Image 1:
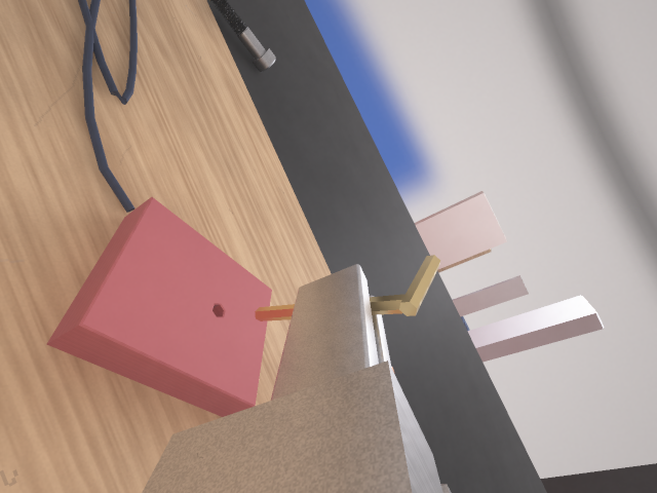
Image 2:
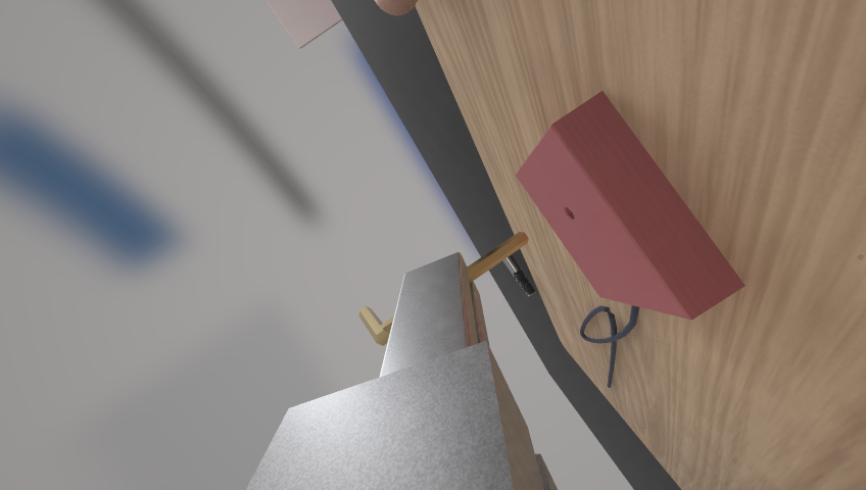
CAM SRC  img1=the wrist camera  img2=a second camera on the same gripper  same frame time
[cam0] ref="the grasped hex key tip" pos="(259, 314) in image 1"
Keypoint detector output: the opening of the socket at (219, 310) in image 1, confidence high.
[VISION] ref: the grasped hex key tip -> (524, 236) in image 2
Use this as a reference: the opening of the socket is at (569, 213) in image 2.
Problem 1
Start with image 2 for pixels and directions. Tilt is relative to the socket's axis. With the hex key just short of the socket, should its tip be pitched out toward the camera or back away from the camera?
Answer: Out toward the camera

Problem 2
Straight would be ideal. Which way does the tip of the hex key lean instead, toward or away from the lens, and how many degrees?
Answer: Away from the lens, 18°
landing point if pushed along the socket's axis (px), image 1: (219, 332)
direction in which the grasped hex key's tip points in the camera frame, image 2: [0.81, -0.51, 0.29]
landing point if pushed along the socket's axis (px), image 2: (573, 204)
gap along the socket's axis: 20 mm

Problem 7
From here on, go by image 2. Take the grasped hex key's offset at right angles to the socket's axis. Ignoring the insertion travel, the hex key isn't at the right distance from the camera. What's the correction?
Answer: Move it farther from the camera.

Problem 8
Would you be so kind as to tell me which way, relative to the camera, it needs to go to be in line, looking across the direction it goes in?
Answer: Away from the camera

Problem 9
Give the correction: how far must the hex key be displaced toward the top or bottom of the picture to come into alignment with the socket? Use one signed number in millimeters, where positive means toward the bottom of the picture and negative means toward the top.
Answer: +2 mm

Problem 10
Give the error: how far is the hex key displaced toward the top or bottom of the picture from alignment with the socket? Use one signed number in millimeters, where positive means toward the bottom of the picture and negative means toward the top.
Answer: -2 mm
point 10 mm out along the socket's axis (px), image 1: (237, 301)
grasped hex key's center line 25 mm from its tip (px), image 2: (467, 275)
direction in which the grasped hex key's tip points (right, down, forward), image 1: [-0.78, 0.15, 0.61]
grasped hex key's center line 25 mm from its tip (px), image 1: (313, 310)
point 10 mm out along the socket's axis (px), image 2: (546, 228)

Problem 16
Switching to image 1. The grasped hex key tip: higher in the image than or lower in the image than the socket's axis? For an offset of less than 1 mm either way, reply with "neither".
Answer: lower

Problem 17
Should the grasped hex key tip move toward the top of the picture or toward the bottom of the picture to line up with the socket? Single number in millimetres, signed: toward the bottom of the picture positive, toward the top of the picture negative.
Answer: -7
